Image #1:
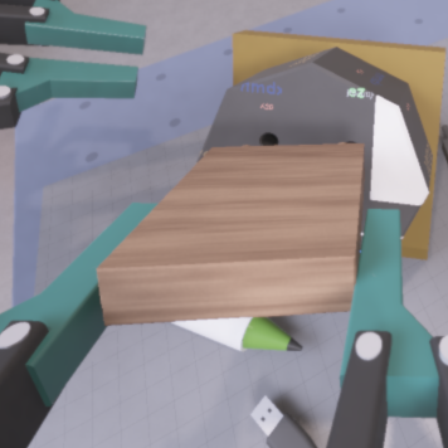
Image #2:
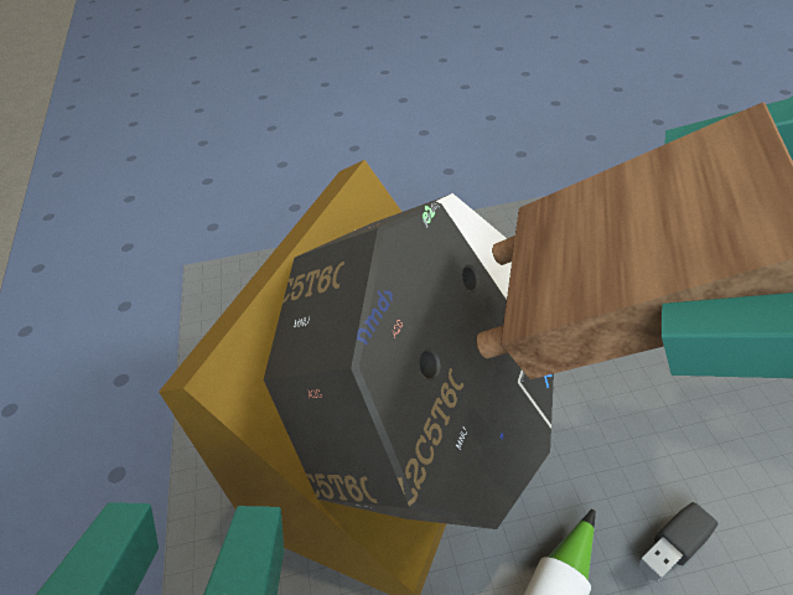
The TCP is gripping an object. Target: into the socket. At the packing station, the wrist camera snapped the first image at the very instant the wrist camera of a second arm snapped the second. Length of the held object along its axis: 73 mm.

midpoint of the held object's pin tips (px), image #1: (295, 151)
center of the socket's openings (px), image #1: (310, 146)
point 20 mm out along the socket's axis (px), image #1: (292, 168)
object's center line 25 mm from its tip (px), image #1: (280, 183)
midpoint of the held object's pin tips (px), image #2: (490, 297)
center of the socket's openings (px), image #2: (451, 318)
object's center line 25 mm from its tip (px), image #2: (577, 266)
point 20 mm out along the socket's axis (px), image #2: (510, 308)
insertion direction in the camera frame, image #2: [-0.73, 0.17, 0.66]
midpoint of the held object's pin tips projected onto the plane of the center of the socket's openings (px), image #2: (442, 306)
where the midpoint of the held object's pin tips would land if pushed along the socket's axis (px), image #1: (310, 134)
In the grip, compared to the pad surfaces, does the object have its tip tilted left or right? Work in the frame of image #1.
left
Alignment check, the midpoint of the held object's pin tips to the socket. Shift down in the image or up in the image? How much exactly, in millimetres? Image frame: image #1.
down, 5.2 mm
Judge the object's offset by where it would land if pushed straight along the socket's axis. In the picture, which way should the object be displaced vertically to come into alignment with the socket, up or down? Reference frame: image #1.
Down
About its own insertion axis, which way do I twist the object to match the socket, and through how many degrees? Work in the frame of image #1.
Clockwise, through 4 degrees.
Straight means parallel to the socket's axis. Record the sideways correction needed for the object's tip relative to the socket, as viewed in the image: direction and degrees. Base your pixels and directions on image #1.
Right, 10°
